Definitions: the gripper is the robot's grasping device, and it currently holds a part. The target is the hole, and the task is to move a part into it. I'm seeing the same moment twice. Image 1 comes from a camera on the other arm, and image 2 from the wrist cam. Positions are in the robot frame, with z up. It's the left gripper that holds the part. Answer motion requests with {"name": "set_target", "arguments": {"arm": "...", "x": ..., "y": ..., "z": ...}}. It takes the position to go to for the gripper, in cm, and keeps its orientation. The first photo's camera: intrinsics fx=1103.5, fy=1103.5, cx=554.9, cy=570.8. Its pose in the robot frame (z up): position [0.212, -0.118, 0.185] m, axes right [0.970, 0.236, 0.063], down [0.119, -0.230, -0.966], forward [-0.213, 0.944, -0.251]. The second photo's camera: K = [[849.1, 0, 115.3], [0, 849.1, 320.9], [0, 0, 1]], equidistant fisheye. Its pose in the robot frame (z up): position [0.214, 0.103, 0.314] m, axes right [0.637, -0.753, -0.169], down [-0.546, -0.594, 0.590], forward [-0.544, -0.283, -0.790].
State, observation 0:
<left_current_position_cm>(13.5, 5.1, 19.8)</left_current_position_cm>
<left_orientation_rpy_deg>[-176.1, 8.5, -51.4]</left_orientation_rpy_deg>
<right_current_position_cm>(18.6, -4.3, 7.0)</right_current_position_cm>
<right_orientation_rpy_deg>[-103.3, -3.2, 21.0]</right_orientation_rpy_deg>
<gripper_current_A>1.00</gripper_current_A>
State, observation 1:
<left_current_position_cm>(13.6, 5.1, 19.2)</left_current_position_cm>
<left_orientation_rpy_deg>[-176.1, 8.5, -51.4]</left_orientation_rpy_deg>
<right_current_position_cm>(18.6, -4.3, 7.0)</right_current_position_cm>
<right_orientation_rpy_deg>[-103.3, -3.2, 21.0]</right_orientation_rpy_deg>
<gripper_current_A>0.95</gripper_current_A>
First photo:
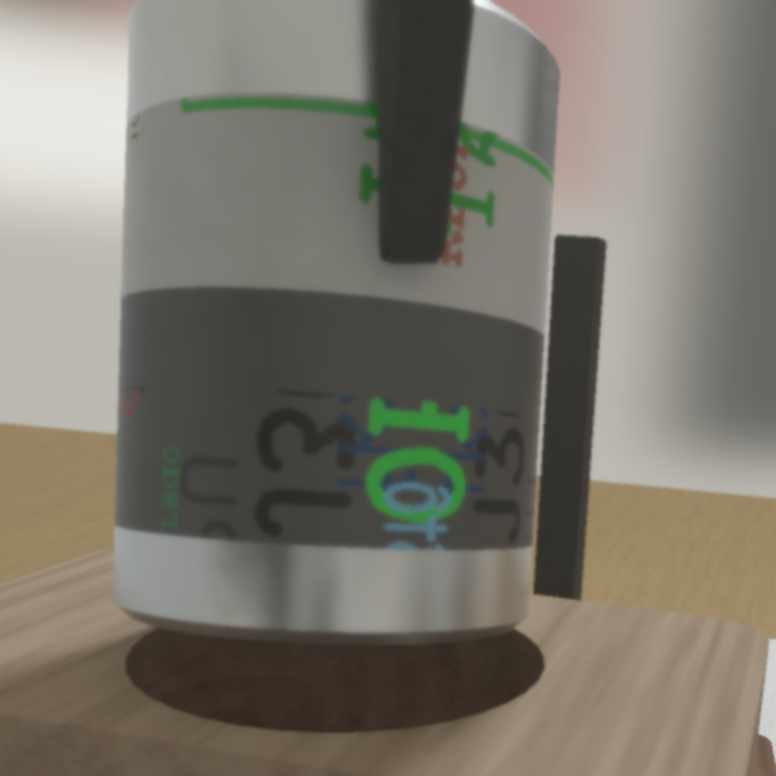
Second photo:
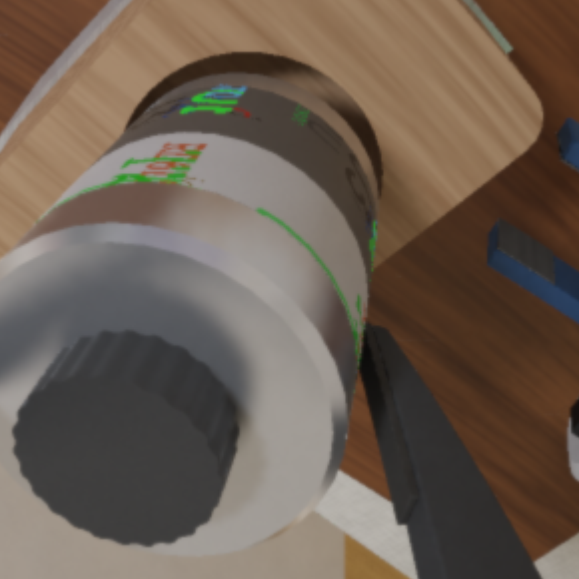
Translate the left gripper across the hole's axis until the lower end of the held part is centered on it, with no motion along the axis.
{"name": "set_target", "arguments": {"arm": "left", "x": 13.8, "y": 5.2, "z": 19.2}}
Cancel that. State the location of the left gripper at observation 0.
(13.5, 5.1, 19.8)
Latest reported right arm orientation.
[-103.3, -3.2, 21.0]
